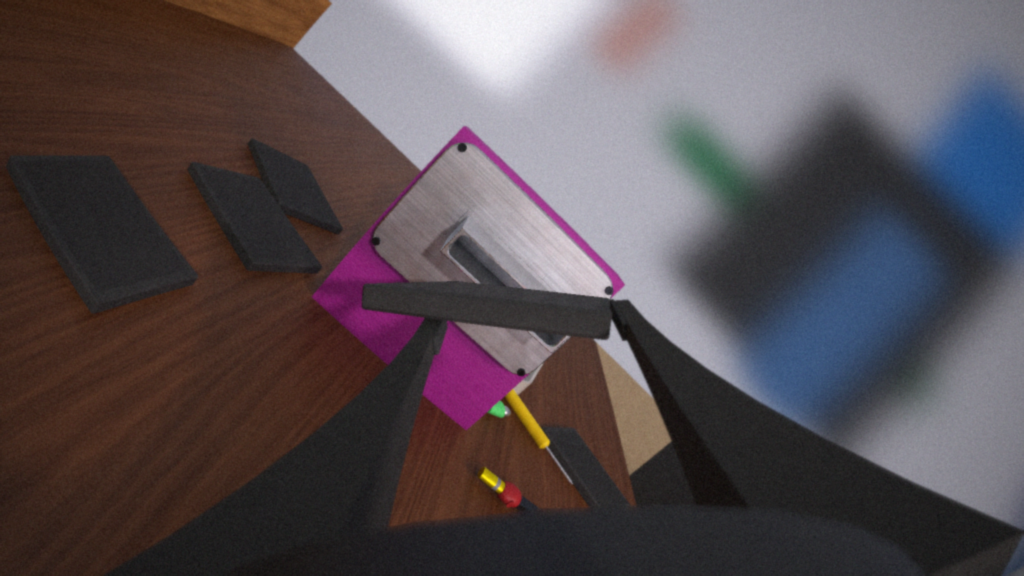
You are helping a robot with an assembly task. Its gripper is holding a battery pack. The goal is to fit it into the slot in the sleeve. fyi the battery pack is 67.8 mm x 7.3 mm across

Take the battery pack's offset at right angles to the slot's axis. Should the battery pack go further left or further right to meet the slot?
left
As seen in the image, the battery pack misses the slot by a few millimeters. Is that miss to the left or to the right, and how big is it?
To the right, 10 mm
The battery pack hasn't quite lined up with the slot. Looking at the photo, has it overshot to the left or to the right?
It has overshot to the right.
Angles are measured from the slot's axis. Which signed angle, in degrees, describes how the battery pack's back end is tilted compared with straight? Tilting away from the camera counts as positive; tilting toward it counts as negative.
-16°
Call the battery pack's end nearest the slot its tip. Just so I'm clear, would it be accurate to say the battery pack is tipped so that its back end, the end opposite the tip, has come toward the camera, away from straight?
Yes
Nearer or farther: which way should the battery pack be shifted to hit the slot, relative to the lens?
Farther
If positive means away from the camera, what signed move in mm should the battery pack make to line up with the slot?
+8 mm
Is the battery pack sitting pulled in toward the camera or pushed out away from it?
Pulled in toward the camera, 8 mm.
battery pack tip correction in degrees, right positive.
-9
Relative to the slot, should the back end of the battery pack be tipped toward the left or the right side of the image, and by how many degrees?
Toward the right side, 9 degrees
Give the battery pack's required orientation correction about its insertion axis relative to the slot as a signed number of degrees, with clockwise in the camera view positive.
40°
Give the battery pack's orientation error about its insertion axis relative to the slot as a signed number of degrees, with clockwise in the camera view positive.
-40°
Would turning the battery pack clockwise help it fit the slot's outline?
Yes.
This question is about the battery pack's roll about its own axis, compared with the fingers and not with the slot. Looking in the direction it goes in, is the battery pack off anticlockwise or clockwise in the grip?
clockwise
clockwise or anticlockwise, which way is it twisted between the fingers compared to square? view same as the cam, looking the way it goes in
clockwise
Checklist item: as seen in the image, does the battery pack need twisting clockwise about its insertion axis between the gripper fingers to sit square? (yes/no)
No
